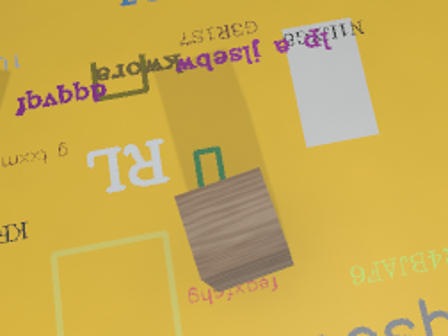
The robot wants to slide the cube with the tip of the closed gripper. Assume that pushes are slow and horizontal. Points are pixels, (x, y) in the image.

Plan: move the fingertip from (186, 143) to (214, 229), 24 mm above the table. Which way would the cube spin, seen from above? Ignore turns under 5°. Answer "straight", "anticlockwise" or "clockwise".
anticlockwise
